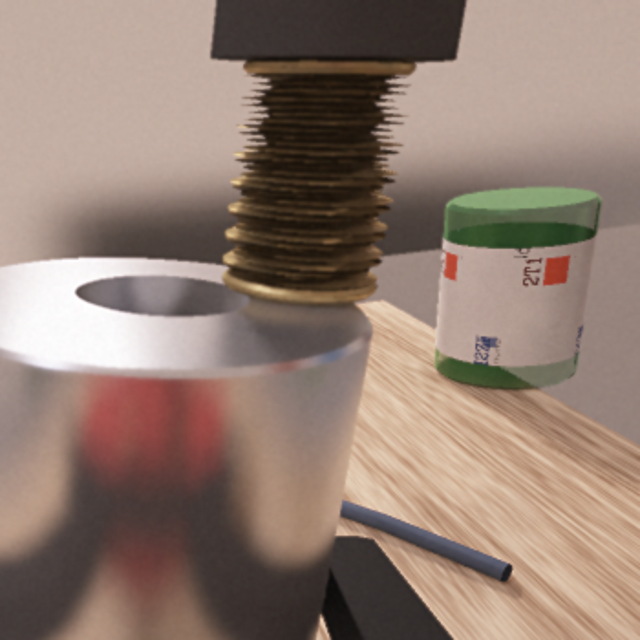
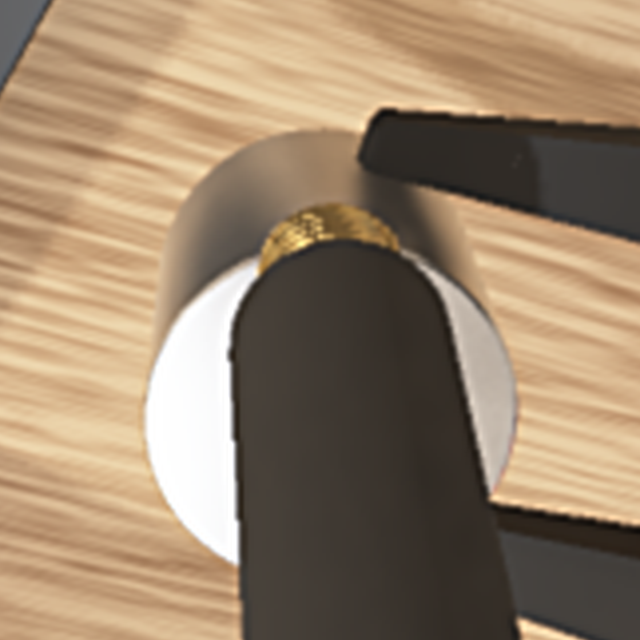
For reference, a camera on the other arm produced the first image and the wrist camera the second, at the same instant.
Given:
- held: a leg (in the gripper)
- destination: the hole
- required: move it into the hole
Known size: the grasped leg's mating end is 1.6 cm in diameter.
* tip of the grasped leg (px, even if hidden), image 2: x=329, y=274
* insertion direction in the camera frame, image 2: [0.00, -0.56, 0.83]
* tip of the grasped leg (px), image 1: x=296, y=287
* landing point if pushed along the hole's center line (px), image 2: x=329, y=273
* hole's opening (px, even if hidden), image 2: x=313, y=403
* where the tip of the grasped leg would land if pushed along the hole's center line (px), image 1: x=296, y=288
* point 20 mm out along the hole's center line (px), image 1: x=176, y=74

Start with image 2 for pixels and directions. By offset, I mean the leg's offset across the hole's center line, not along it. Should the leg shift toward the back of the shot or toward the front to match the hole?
Toward the back

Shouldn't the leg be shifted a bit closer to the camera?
No
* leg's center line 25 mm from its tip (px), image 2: x=342, y=364
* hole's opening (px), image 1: x=160, y=293

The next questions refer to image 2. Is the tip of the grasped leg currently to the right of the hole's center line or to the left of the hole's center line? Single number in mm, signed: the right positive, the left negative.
3

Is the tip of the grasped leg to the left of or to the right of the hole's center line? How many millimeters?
3 mm right
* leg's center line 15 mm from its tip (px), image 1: x=318, y=132

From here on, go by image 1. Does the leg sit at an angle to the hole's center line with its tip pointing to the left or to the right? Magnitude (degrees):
0 degrees

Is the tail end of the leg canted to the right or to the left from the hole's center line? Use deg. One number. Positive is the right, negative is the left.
0
